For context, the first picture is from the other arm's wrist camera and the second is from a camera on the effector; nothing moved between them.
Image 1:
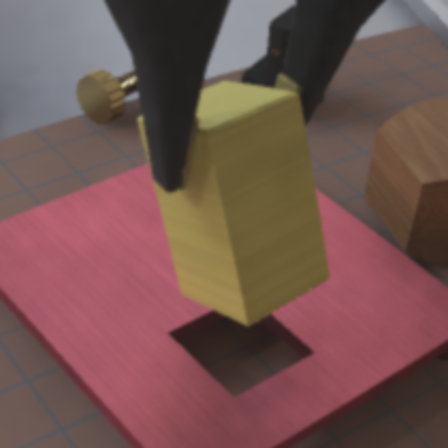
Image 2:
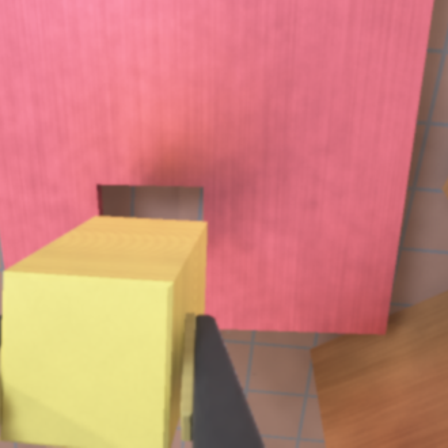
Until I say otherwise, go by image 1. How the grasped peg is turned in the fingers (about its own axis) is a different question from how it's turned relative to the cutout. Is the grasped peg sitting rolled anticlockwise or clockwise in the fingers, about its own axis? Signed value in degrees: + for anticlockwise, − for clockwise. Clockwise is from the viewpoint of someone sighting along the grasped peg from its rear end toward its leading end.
-1.8
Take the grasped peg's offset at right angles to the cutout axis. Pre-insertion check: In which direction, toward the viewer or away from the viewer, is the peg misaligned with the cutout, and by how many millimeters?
Away from the viewer, 1.2 mm
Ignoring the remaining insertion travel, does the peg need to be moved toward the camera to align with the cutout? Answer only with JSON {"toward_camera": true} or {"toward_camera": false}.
{"toward_camera": true}
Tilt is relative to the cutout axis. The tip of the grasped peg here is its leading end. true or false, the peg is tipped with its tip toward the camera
true
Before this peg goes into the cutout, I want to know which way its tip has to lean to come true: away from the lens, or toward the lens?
Away from the lens
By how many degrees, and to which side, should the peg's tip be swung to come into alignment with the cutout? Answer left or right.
16.8 degrees, left
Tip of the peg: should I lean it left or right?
Left.
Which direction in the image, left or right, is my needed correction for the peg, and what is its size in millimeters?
Left, 1.6 mm
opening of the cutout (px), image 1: [241, 342]
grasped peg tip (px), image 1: [255, 288]
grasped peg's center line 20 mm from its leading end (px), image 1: [239, 212]
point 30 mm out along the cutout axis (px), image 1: [253, 248]
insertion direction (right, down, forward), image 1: [0.00, 0.69, 0.73]
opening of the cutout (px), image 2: [151, 232]
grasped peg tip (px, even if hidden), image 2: [149, 274]
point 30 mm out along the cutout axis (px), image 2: [131, 311]
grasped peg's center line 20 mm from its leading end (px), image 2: [127, 304]
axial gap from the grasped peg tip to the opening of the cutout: 1.71 cm
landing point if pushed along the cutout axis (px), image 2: [159, 233]
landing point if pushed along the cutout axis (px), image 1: [248, 340]
